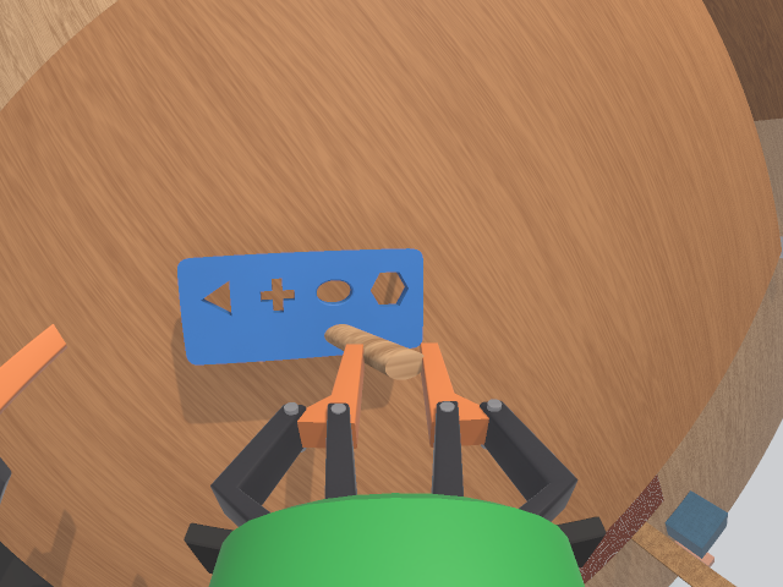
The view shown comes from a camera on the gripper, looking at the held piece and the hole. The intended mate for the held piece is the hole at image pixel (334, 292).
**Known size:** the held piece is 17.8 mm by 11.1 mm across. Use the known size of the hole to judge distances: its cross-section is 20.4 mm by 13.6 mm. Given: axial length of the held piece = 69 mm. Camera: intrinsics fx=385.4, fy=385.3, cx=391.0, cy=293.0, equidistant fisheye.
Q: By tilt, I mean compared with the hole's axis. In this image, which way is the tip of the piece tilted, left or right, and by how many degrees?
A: Left, 12 degrees
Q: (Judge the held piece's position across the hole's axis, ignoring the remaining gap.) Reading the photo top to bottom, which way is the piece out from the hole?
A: Toward the bottom
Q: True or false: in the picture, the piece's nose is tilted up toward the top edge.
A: False
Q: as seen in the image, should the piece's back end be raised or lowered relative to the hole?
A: it should be lowered.
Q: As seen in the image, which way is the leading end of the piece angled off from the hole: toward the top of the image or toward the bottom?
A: bottom
